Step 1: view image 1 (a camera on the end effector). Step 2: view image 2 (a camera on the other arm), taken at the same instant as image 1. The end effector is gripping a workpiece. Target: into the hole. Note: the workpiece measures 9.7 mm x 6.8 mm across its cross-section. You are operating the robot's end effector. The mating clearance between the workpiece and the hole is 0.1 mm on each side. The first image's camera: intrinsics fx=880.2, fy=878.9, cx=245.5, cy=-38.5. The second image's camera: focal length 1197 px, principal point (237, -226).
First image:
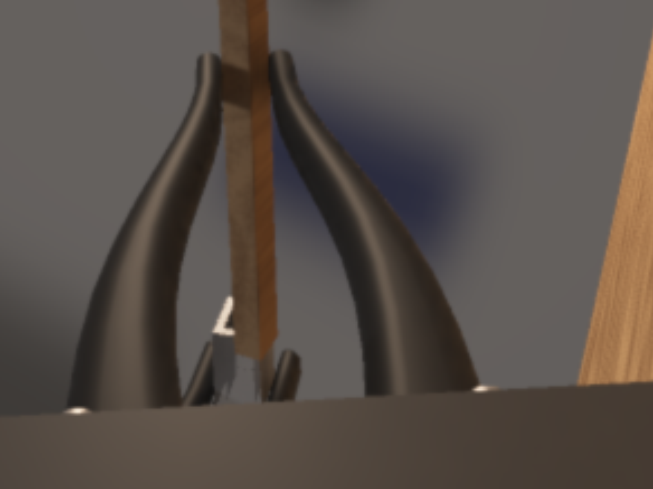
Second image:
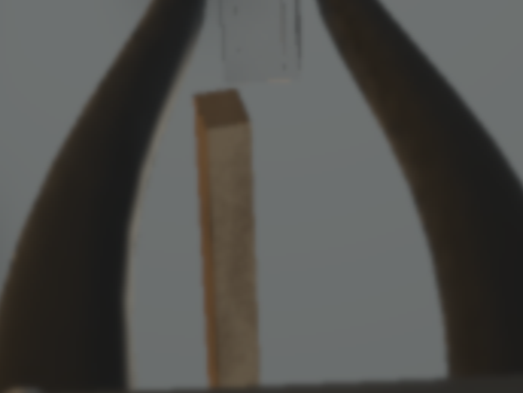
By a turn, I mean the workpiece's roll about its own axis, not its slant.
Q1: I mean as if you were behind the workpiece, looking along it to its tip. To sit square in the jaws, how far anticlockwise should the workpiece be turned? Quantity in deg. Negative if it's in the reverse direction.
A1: 28

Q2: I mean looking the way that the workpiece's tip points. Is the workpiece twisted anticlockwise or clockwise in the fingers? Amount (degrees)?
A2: clockwise, 28°

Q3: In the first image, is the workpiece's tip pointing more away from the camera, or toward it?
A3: away

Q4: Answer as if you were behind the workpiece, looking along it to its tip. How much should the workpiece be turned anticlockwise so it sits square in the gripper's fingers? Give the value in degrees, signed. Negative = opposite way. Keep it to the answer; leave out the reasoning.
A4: 28
